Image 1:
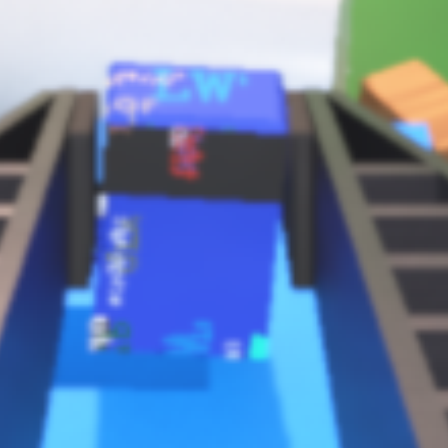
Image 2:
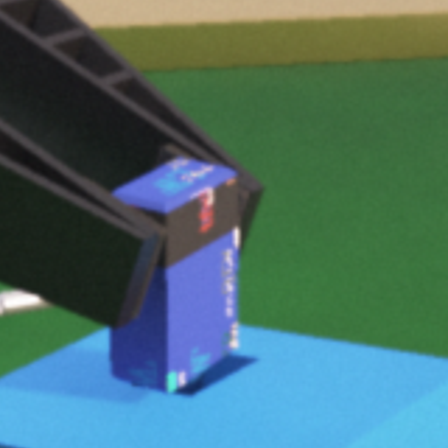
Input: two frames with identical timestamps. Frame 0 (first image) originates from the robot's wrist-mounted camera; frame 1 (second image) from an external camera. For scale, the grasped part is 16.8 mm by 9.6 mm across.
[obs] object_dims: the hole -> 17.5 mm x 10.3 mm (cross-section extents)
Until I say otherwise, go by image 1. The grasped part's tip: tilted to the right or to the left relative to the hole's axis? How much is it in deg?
4 degrees left
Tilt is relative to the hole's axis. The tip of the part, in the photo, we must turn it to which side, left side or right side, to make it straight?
right
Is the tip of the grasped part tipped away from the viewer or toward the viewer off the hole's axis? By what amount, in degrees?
5 degrees toward
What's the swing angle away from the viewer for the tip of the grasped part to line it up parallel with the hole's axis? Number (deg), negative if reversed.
5
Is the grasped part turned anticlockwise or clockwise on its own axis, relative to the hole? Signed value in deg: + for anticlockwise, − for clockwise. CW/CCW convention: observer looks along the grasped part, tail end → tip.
1
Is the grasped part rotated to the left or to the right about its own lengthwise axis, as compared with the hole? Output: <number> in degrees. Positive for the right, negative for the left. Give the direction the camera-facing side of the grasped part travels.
1
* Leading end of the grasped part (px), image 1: (178, 324)
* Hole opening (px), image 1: (122, 346)
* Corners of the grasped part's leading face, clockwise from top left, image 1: (103, 292), (253, 299), (256, 358), (99, 350)
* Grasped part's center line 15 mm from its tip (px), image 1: (188, 197)
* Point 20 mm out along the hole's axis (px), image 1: (118, 189)
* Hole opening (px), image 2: (196, 371)
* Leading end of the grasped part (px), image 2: (174, 366)
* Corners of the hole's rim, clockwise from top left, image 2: (129, 385), (201, 348), (261, 358), (191, 397)
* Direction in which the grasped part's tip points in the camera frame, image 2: [0.02, 0.89, 0.46]
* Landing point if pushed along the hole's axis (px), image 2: (175, 384)
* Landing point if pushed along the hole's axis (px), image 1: (178, 344)
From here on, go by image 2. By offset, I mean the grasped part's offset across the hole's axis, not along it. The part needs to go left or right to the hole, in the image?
Right
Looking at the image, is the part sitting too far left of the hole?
Yes
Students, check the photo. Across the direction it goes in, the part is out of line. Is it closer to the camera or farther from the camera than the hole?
Closer
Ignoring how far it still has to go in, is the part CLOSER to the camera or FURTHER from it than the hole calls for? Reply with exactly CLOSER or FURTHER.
CLOSER
